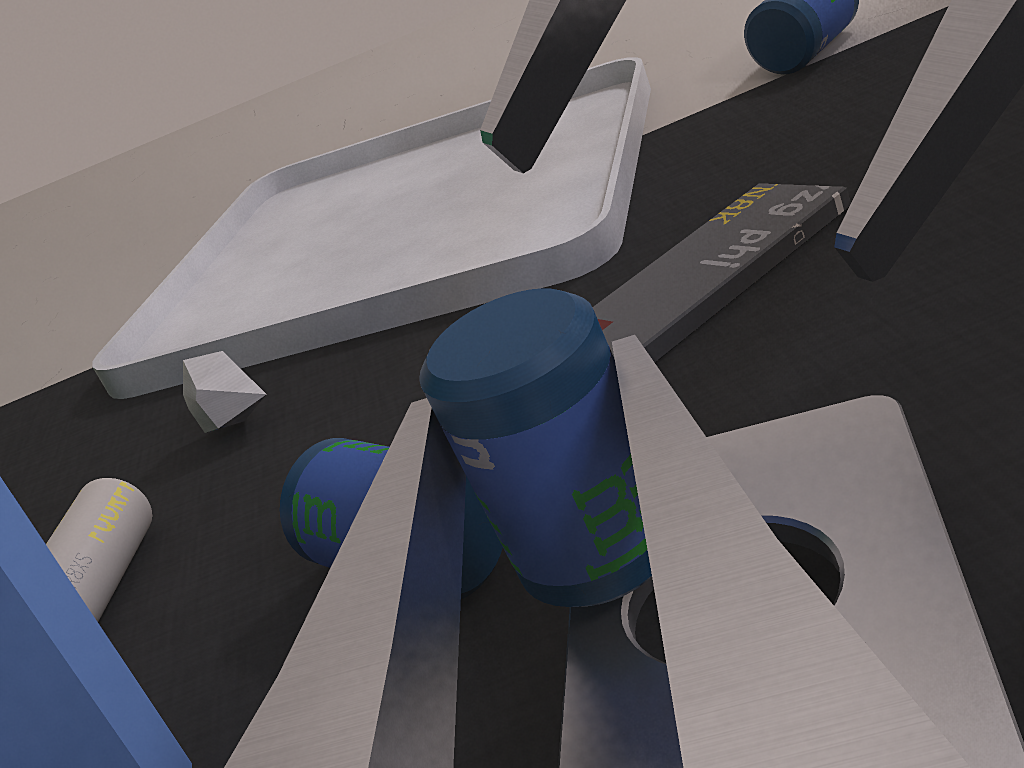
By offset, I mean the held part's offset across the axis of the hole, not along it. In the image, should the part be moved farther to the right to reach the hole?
Yes
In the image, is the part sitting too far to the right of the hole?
No
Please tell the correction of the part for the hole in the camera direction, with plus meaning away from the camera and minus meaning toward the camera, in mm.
-12.8 mm
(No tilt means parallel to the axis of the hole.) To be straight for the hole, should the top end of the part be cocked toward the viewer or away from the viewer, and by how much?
Away from the viewer, 2°
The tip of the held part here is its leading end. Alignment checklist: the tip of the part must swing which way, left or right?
left
